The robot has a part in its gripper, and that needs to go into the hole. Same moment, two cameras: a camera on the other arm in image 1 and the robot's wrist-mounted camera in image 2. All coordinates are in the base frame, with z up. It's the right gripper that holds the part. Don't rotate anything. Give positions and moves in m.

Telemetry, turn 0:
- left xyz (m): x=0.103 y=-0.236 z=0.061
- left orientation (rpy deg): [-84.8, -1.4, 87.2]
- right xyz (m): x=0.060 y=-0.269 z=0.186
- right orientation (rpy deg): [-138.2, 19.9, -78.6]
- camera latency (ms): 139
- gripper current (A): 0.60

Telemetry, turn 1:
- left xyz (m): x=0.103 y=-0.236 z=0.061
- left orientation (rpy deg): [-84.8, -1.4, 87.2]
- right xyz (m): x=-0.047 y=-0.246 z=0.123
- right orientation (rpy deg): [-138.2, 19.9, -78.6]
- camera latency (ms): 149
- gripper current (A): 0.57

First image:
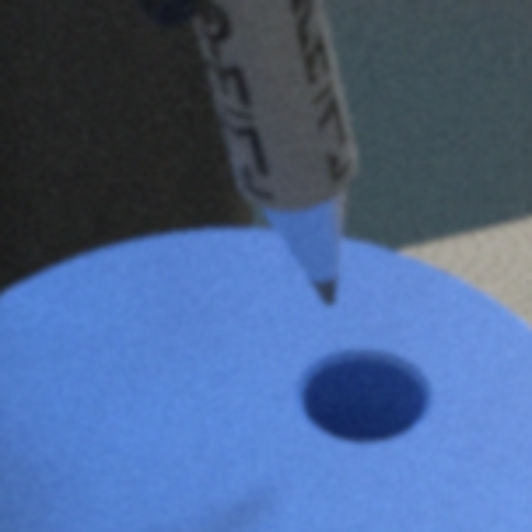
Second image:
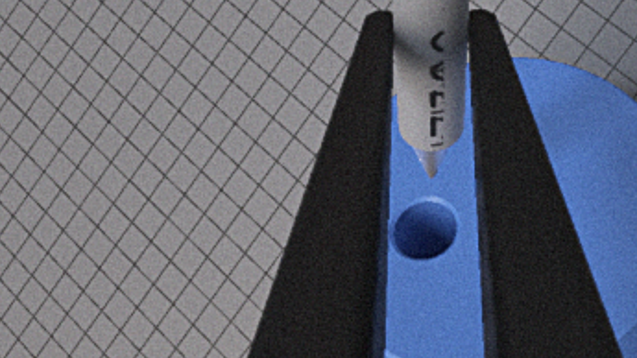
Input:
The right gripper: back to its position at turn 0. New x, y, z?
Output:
x=0.060 y=-0.269 z=0.186
